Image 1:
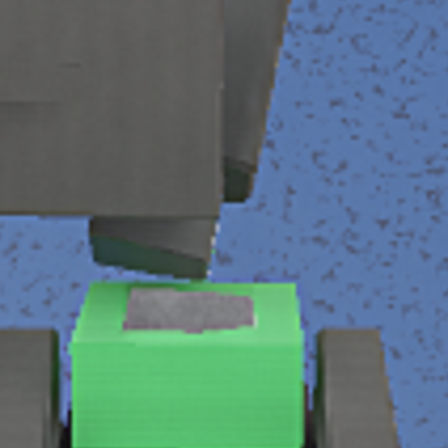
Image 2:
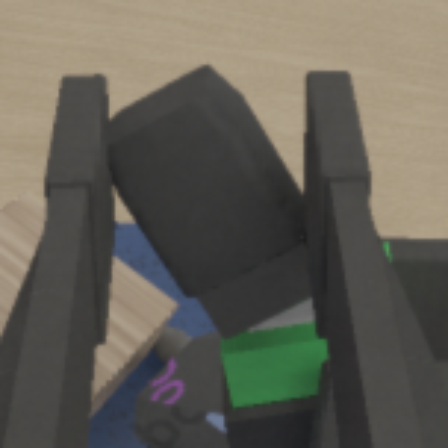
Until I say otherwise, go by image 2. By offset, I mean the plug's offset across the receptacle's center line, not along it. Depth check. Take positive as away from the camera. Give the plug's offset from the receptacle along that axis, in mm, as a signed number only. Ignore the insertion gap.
-3.6

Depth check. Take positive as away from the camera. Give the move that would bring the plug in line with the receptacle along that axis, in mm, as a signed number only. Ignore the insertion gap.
+3.6

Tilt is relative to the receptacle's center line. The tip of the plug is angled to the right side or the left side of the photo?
It is angled to the right side.

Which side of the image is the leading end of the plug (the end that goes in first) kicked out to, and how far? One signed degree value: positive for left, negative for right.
-19.9°

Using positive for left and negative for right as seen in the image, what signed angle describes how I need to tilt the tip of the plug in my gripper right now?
19.9°

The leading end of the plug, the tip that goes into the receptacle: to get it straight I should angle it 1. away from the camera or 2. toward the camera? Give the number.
1

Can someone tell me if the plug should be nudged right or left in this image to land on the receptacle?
It should be nudged right.
